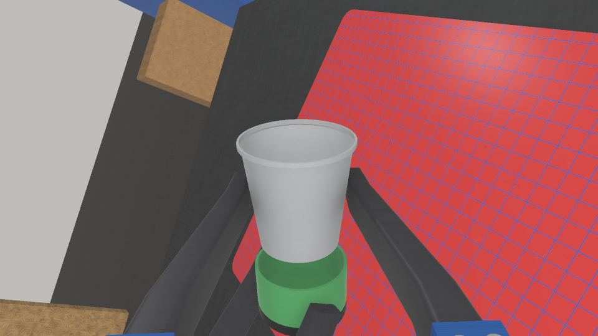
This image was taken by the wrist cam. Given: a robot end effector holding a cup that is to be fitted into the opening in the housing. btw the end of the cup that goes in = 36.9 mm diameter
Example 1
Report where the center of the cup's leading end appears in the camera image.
[299, 239]
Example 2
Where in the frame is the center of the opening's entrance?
[300, 260]
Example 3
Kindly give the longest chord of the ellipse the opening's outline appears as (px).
87
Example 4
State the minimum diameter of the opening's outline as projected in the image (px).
53
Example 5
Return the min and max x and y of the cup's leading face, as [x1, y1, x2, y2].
[260, 218, 338, 262]
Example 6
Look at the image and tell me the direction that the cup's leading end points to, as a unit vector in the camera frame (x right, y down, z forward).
[0.03, 0.91, 0.42]
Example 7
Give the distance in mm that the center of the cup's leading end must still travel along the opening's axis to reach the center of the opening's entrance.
11.0 mm
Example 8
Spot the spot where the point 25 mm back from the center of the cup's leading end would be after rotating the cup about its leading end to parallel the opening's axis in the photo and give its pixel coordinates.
[297, 192]
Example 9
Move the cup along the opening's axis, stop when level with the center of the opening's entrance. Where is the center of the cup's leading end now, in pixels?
[300, 257]
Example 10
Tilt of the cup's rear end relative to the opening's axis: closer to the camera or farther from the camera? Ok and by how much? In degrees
0°
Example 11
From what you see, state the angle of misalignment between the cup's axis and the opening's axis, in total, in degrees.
0
